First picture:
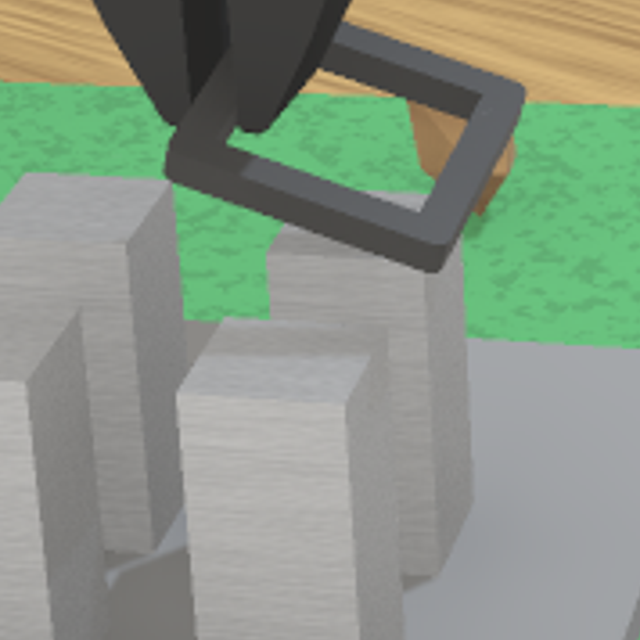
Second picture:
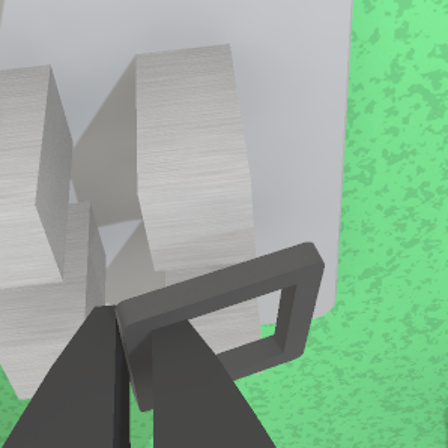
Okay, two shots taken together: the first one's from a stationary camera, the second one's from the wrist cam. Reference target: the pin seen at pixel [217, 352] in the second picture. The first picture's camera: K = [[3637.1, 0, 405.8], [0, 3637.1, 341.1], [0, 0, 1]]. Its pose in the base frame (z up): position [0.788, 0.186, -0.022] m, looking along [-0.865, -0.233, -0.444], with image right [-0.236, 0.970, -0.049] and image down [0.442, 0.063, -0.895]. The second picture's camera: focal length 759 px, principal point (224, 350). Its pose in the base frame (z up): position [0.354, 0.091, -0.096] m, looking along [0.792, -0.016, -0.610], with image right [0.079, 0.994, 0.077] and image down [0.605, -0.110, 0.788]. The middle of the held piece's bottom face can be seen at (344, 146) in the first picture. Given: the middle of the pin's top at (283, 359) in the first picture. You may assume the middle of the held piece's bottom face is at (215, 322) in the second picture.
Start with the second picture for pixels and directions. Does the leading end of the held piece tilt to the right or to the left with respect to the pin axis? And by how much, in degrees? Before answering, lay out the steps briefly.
Leading end at (215, 322)
10 mm back along its center line: (239, 374)
If it were straight, that would be at (220, 372)
The difference has a component of 18.7 px to the right
At about 6.49 px/mm, that's 18.7 / 6.49 = 2.9 mm
Its rear end leans asin(2.9 / 10) = 17° that way, so its leading end points to the left
So: left, 17°
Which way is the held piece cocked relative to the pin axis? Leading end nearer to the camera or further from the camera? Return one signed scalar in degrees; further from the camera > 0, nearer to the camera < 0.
-11
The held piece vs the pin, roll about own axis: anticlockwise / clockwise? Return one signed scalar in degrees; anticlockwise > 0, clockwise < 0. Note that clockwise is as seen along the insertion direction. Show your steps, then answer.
Across its leading end, its midline runs from (124, 353) to (302, 293)
Matched to the pin, that would run from (124, 355) to (303, 290)
So it's rolled about 3° clockwise
So: -3
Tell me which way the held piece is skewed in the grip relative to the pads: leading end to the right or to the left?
left
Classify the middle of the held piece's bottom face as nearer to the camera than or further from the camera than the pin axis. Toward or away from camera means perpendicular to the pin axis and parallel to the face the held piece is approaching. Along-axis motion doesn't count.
nearer
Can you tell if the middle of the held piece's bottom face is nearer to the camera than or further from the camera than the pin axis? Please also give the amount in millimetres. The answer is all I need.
nearer, 24.7 mm
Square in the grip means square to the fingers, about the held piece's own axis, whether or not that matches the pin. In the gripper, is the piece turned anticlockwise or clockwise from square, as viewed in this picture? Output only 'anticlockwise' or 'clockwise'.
clockwise
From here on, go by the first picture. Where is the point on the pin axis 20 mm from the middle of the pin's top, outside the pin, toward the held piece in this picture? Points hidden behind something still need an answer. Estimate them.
(270, 179)
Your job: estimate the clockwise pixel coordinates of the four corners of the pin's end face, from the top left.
(224, 316), (387, 327), (344, 404), (175, 393)
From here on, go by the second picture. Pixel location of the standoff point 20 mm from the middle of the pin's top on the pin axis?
(225, 439)
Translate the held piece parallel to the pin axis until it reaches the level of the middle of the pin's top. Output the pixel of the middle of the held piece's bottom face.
(210, 264)
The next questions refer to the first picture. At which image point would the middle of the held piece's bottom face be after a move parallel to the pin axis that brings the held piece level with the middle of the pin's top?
(351, 257)
